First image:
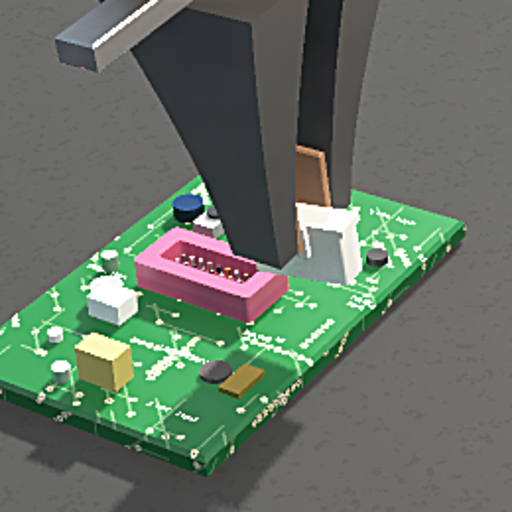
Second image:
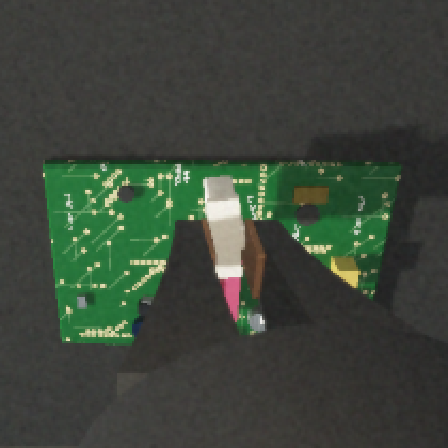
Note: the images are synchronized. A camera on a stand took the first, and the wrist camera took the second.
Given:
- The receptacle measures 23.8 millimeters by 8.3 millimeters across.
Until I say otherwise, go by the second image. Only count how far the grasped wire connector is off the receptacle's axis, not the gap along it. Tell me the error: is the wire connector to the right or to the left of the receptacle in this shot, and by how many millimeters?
To the right, 4 millimeters
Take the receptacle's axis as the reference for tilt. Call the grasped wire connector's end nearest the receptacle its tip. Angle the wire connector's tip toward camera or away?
away
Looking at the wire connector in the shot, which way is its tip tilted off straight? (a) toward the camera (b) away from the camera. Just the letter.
a
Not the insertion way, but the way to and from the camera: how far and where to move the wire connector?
27 mm farther from the camera
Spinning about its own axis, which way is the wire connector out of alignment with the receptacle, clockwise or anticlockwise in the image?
It's out anticlockwise.
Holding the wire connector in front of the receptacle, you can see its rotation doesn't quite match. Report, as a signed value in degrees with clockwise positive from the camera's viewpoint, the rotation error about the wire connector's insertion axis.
-6 degrees
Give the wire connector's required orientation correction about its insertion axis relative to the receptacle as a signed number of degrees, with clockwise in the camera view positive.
6°
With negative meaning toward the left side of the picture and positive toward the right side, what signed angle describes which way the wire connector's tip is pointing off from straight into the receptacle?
-3°
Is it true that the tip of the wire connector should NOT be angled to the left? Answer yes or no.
yes
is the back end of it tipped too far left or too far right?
right
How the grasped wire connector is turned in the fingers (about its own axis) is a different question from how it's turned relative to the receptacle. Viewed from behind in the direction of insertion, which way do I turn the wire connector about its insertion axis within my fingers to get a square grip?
Clockwise
